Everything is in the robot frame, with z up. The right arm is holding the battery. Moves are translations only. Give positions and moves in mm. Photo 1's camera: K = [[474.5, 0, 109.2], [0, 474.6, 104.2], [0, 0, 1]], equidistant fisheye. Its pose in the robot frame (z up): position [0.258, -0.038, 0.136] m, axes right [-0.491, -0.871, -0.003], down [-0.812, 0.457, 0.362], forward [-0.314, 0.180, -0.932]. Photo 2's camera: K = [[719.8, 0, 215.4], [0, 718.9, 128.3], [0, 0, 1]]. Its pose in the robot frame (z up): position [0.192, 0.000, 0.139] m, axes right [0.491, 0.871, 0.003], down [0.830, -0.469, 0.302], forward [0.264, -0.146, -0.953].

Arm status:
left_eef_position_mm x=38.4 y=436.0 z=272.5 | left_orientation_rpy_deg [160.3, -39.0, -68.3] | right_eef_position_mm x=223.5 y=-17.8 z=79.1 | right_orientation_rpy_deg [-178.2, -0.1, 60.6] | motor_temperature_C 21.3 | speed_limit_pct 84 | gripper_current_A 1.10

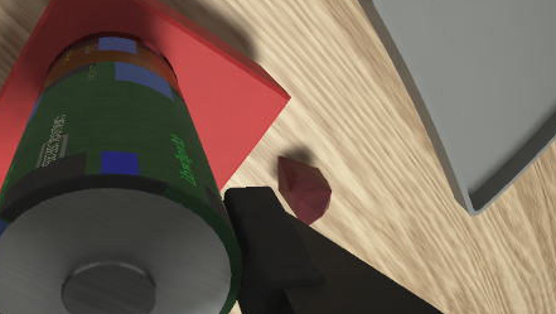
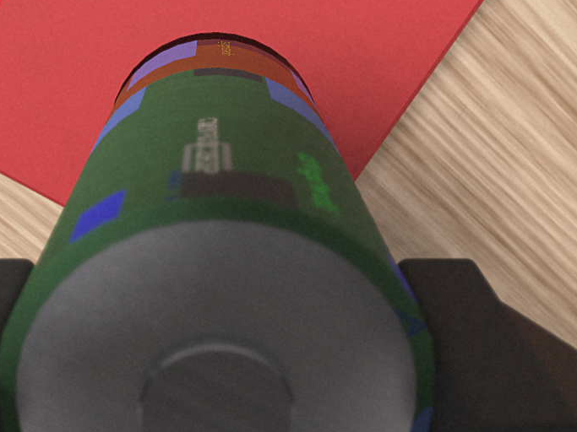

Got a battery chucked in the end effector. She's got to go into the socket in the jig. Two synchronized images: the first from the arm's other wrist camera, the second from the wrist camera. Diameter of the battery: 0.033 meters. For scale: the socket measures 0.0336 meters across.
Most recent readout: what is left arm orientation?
[160.3, -39.0, -68.3]
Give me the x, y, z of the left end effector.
x=38.4 y=436.0 z=272.5
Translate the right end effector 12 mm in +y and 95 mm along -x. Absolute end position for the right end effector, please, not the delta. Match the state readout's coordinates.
x=128.5 y=-5.8 z=79.1
